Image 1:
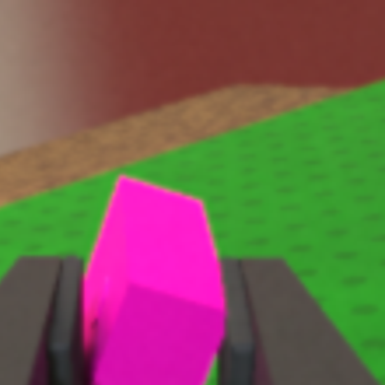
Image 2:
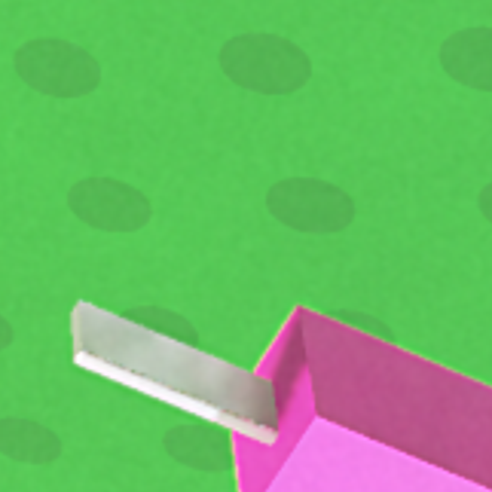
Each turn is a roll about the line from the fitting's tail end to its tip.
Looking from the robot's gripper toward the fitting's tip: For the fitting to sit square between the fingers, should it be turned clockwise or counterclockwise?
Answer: Counterclockwise

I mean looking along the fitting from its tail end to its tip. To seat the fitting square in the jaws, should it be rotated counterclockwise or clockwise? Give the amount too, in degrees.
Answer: 18 deg counterclockwise

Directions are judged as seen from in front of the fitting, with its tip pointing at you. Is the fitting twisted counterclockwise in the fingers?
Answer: Yes

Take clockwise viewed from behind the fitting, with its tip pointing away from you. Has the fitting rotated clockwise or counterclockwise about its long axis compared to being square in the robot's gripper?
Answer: Clockwise
